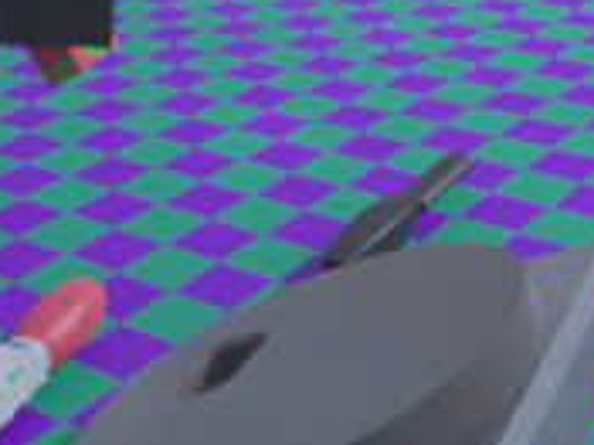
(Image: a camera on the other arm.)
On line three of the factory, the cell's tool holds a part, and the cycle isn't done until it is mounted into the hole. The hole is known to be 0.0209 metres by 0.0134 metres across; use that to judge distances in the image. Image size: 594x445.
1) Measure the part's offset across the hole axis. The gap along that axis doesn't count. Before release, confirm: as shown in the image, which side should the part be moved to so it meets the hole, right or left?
Left

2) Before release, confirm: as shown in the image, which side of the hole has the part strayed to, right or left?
Right

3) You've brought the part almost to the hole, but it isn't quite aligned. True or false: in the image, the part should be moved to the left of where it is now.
True
